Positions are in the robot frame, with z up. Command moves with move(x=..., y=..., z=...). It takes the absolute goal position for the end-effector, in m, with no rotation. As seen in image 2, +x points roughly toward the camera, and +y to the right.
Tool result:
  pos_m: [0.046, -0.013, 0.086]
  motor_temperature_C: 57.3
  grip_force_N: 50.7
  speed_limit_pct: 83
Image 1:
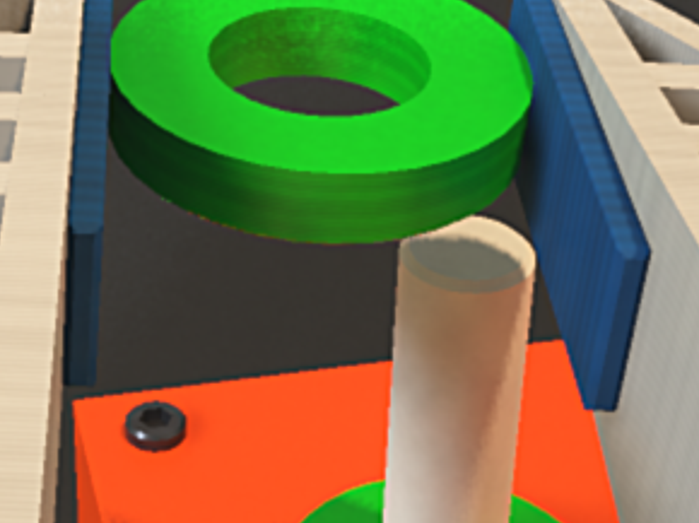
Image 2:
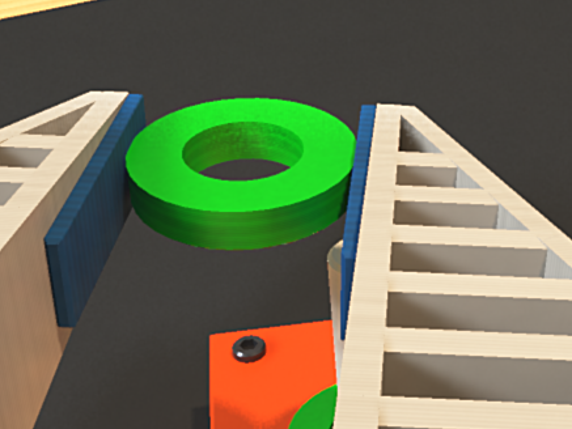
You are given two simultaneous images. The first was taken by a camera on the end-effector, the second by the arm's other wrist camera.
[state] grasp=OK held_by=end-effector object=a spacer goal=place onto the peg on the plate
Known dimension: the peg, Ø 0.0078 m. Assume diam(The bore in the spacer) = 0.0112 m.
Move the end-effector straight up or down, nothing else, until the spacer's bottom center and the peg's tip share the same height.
move(x=0.046, y=-0.013, z=0.073)
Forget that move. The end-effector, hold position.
move(x=0.046, y=-0.013, z=0.086)
